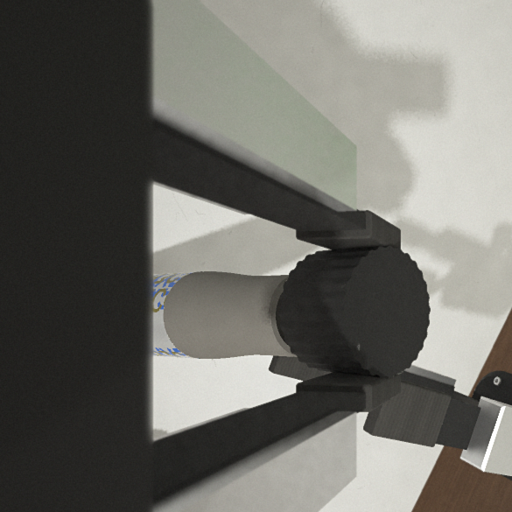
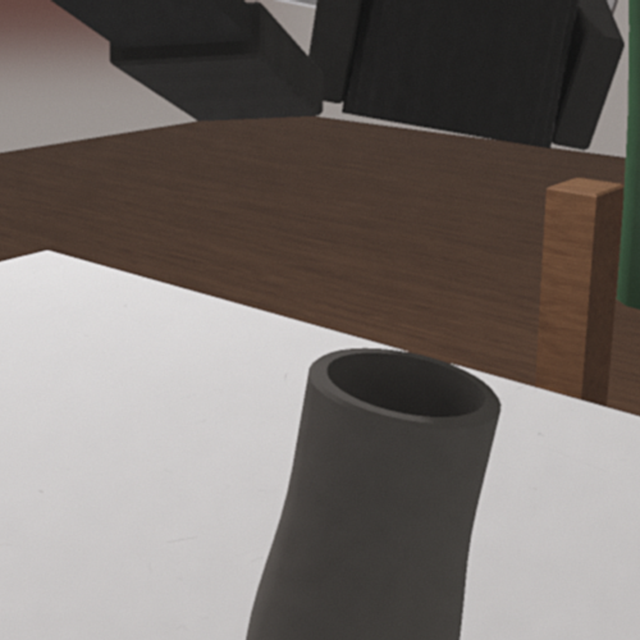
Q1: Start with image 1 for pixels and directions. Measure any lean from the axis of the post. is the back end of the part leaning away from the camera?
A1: no

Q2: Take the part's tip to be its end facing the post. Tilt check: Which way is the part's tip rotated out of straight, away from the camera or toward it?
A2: The tip is rotated 6.9° away from the camera.

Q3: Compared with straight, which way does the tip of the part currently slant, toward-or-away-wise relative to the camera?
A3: Away from the camera

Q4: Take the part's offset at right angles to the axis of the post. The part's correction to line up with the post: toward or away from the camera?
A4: Away

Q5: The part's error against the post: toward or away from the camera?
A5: Toward

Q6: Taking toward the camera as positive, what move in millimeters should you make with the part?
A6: -28 mm

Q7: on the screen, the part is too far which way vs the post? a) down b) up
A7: b
